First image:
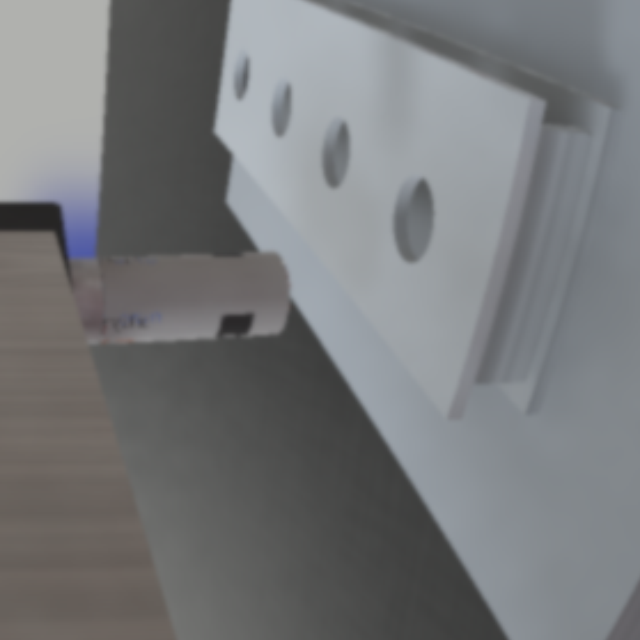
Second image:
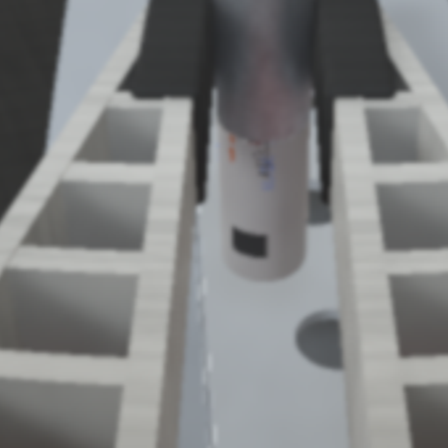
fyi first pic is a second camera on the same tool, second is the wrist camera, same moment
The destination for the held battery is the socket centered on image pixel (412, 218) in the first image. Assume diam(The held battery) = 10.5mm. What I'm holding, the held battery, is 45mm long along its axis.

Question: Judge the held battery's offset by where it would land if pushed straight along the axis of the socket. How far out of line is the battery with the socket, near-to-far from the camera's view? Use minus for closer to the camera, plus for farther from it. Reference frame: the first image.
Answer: +4.6 mm

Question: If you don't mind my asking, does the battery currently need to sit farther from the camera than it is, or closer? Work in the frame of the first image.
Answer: closer

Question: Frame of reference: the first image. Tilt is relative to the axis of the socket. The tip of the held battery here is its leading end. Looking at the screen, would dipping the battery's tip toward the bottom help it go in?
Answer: Yes

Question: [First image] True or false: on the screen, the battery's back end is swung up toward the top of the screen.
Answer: False

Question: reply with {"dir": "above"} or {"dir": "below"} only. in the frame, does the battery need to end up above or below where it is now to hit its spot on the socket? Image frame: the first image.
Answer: {"dir": "above"}
